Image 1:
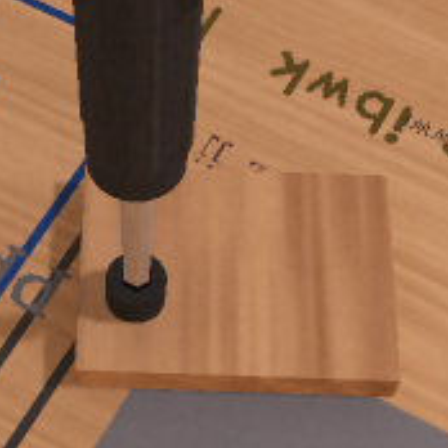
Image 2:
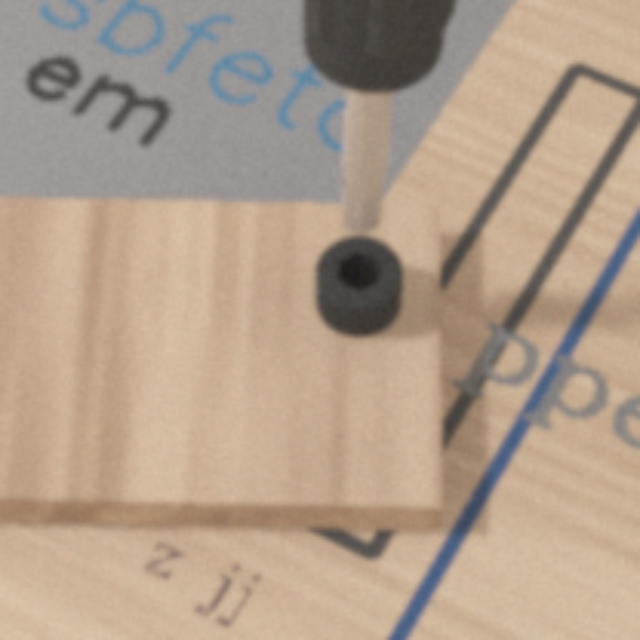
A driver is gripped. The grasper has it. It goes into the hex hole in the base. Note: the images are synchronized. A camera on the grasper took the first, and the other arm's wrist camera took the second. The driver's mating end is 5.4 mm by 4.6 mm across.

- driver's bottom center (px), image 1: (136, 274)
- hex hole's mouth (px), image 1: (136, 276)
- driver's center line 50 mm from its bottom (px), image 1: (136, 90)
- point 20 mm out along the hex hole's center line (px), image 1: (140, 215)
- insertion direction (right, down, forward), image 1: [-0.03, 0.38, 0.92]
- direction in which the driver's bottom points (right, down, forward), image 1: [0.00, 0.37, 0.93]
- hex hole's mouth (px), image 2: (359, 270)
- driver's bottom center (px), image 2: (361, 219)
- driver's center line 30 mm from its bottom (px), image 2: (371, 62)
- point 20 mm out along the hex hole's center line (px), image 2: (361, 177)
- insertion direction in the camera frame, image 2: [0.00, 0.47, 0.88]
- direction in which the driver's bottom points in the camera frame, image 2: [-0.02, 0.48, 0.88]
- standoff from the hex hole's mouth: 6.5 mm
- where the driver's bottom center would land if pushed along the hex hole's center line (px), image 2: (360, 248)
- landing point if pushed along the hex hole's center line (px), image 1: (135, 293)

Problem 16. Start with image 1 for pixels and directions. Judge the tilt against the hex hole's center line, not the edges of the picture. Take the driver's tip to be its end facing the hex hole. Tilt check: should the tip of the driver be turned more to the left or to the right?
left

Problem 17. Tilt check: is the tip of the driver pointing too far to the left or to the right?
right

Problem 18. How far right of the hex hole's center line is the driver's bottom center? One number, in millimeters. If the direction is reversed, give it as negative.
0.0

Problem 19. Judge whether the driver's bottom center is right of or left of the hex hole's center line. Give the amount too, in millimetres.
0.0 mm

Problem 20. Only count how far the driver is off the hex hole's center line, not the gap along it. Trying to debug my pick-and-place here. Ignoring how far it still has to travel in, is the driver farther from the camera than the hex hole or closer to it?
Closer

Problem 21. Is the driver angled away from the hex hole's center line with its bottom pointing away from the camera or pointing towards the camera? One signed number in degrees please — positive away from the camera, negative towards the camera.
+0.7
